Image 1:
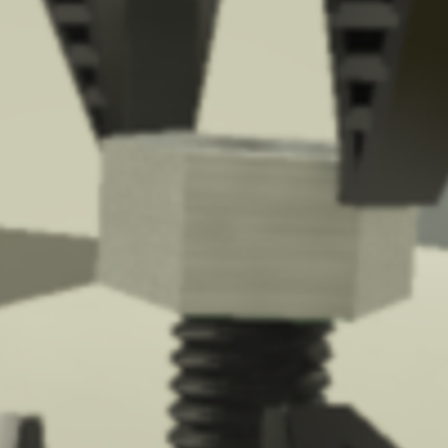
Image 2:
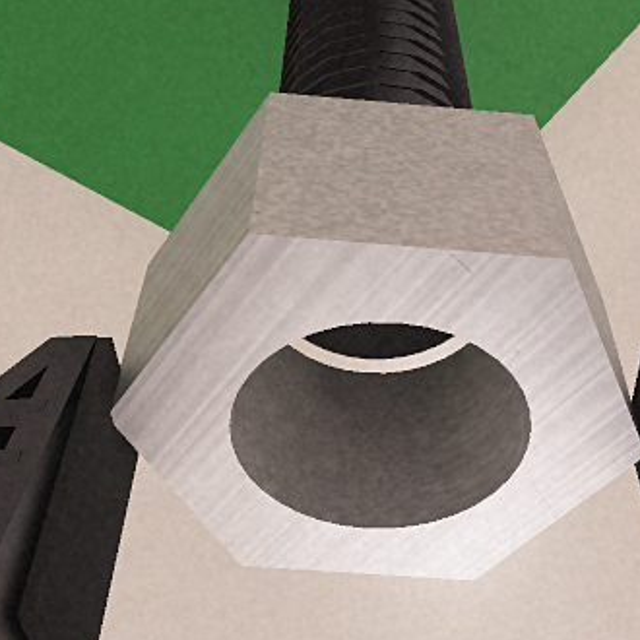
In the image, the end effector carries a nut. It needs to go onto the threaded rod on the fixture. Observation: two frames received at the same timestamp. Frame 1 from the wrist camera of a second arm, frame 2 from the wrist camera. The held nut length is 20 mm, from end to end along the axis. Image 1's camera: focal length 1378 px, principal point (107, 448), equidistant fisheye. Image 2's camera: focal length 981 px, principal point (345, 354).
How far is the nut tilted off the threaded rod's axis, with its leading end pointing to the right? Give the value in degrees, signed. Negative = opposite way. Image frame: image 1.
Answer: 0
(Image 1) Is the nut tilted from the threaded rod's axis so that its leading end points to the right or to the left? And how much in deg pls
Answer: 0°
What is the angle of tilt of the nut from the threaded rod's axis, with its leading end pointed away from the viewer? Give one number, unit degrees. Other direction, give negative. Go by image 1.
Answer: 0
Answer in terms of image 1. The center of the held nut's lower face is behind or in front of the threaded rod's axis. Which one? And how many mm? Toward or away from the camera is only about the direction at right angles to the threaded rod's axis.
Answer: 0 mm
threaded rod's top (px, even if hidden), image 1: (254, 293)
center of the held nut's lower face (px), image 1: (255, 290)
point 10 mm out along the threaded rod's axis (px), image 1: (257, 222)
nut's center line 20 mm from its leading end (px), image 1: (263, 148)
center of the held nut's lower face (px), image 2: (377, 281)
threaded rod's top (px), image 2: (378, 277)
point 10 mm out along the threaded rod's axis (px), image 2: (380, 346)
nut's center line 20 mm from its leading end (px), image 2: (379, 432)
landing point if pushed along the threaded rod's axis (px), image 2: (377, 278)
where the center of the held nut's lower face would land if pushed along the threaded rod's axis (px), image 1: (255, 293)
